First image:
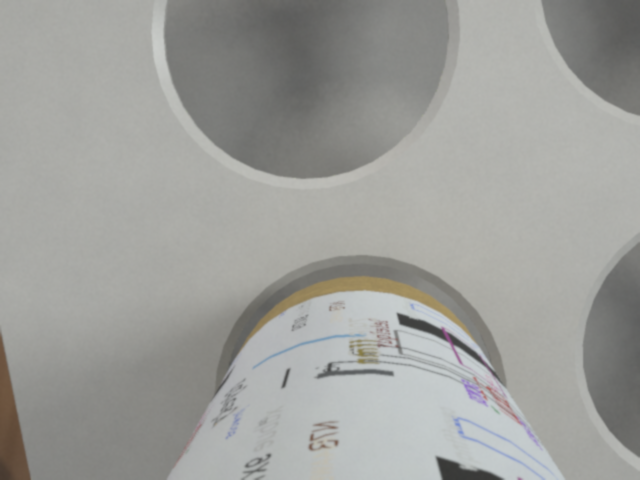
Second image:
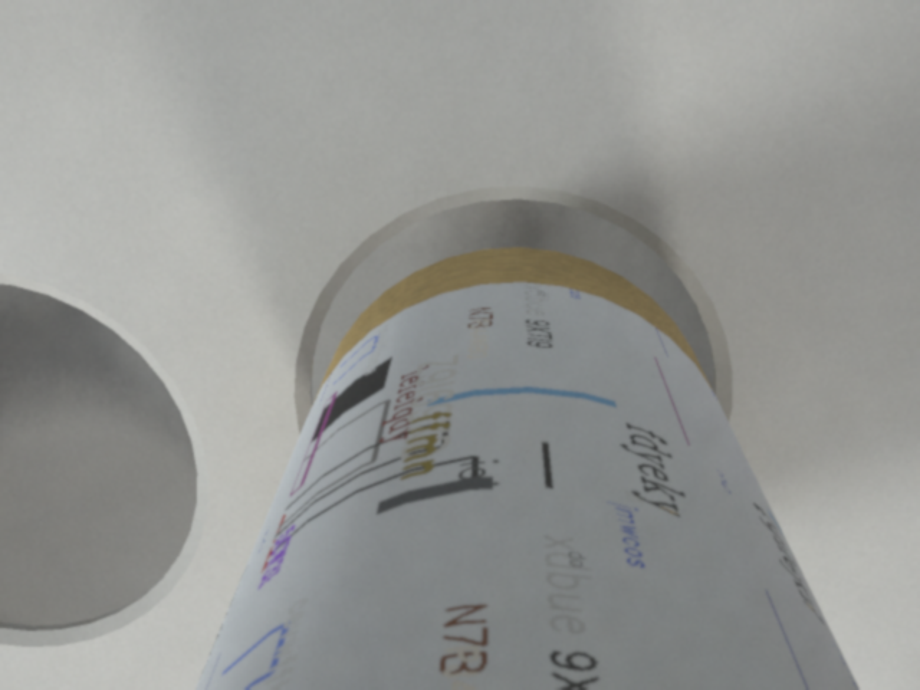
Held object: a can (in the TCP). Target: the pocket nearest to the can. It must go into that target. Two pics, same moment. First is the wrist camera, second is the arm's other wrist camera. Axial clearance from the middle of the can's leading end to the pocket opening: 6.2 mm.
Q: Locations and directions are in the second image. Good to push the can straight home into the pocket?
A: Yes. It's lined up and straight, so push it straight in.
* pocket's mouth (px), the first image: (359, 399)
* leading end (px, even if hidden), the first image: (359, 402)
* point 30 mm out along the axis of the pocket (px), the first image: (361, 459)
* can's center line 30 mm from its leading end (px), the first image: (361, 466)
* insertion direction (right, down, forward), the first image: [0.04, -0.12, 0.99]
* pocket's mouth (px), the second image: (511, 402)
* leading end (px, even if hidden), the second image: (512, 431)
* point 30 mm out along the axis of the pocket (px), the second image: (515, 508)
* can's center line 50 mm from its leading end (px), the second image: (519, 666)
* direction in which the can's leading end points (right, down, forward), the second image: [0.03, -0.35, 0.94]
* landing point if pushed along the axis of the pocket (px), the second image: (512, 412)
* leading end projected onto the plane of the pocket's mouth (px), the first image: (359, 392)
